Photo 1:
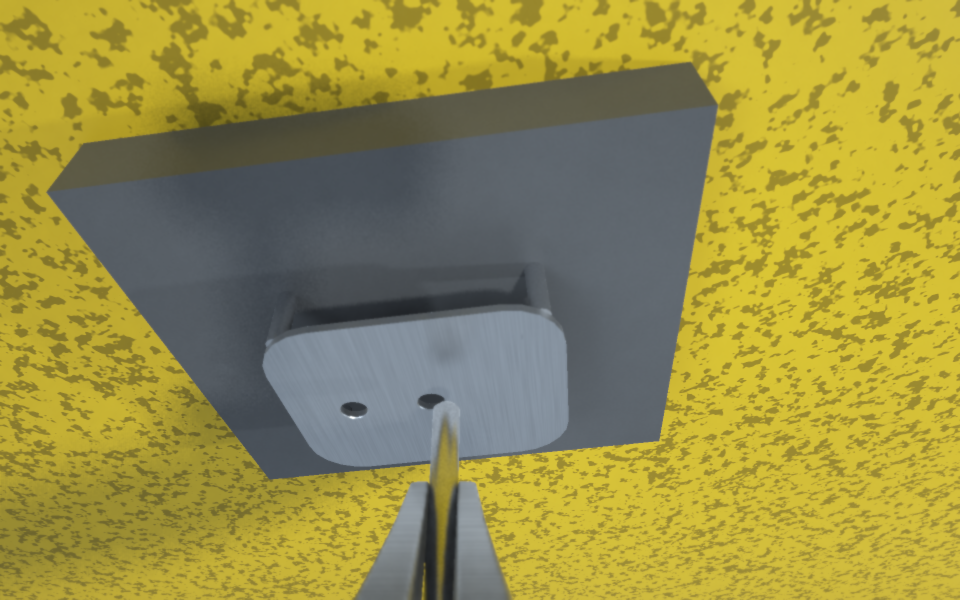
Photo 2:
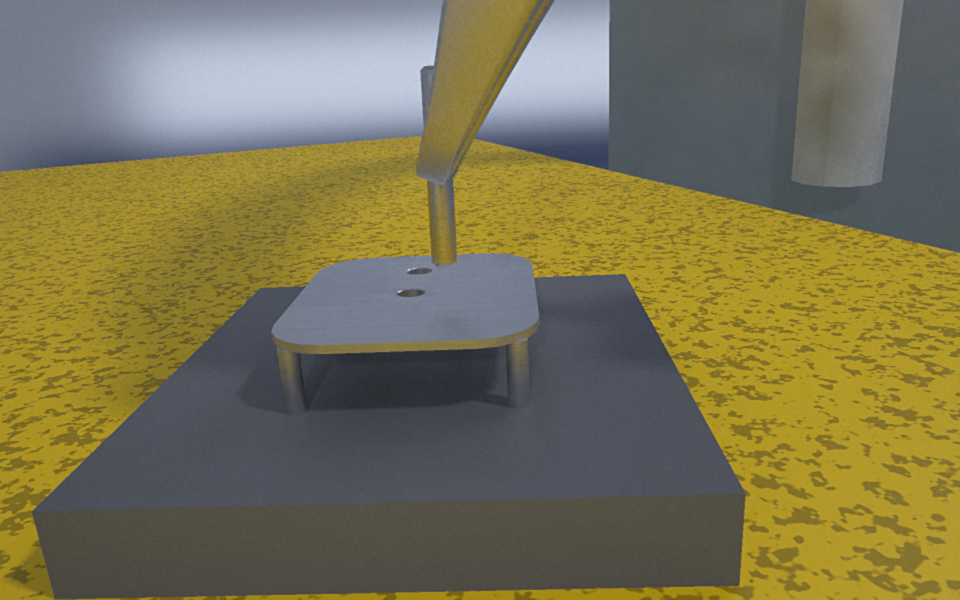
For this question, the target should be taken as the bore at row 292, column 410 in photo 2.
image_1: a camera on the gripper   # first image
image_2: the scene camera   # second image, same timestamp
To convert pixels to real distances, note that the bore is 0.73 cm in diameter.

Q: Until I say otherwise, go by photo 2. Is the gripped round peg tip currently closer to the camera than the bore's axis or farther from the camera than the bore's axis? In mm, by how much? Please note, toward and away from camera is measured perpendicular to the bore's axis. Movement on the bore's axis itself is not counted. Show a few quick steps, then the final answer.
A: Photo 2: leading end at [444, 265], bore at [410, 292]
Photo 1: leading end at [446, 406], bore at [431, 402]
Let g be the gap along the axis, d the offset away from photo 2's camera, and s the offset to the right in photo 2
s ≈ 9.2 mm
In photo 2 it looks 6.2 mm out along the axis: 0.96 g + 0.29 d - 0.01 s = 6.2
In photo 1 it looks 3.8 mm across the axis (right is positive): -0.96 d - 0.3 s = 3.8
Solving: g = 8.6 mm, d = -6.8 mm
So: 6.8 mm closer

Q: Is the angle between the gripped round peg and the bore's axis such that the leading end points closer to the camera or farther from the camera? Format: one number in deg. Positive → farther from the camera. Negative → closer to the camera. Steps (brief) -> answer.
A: If it were straight, the gripped round peg would be seen about 75° from end-on
It's seen about 77° from end-on
Its rear end leans 77 - 75 = 2° farther from the camera, so its leading end points closer to the camera
So: -2

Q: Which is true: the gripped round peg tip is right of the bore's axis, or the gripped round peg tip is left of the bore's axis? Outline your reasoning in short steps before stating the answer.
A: Leading end at [444, 265], bore at [410, 292]
Gap along the axis ≈ 8.6 mm
Pushed straight in, it lands at [446, 297]
Its miss has a component of 35.5 px right
Scale that way ≈ 3.87 px/mm
Offset = 35.5 / 3.87 = 9.2 mm
So: right

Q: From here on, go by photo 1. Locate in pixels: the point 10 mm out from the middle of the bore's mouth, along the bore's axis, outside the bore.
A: [430, 434]

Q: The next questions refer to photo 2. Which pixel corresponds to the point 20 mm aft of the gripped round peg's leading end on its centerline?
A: [440, 185]

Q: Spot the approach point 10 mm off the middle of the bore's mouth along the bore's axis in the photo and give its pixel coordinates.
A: [408, 255]

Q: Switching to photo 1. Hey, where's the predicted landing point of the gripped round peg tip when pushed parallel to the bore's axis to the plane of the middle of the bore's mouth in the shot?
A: [446, 378]

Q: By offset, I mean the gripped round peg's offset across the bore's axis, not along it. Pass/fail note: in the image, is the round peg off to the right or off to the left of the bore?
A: Off to the right
